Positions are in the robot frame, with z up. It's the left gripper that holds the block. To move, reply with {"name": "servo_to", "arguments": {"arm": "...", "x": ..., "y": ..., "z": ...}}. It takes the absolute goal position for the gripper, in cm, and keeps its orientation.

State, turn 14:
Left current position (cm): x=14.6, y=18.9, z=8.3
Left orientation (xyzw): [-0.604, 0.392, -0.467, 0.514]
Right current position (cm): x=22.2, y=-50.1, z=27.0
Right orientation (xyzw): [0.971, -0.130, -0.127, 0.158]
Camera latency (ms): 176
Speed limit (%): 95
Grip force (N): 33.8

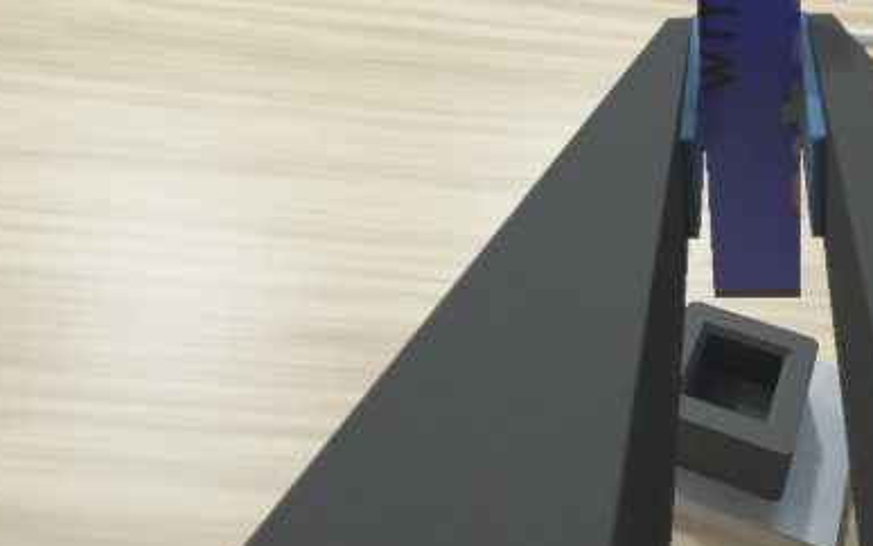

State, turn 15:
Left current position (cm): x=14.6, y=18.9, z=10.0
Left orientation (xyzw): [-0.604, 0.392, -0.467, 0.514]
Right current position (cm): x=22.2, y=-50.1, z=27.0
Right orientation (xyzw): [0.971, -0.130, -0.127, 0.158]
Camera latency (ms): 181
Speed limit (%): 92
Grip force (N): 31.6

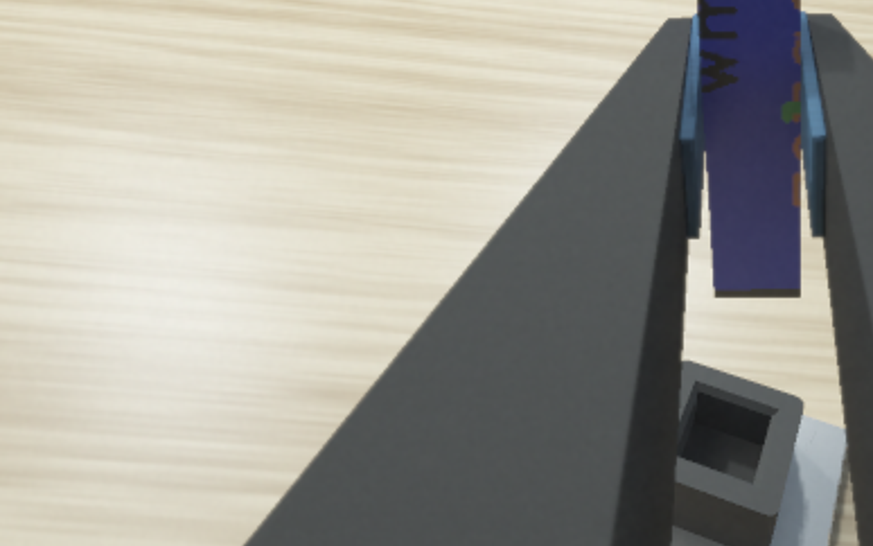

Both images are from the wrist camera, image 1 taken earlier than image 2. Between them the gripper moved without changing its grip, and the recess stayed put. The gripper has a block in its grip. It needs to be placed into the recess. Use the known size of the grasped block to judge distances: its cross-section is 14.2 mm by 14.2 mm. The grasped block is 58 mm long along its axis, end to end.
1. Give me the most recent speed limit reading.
92%
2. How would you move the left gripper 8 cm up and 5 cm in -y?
{"name": "servo_to", "arguments": {"arm": "left", "x": 14.6, "y": 13.9, "z": 18.0}}
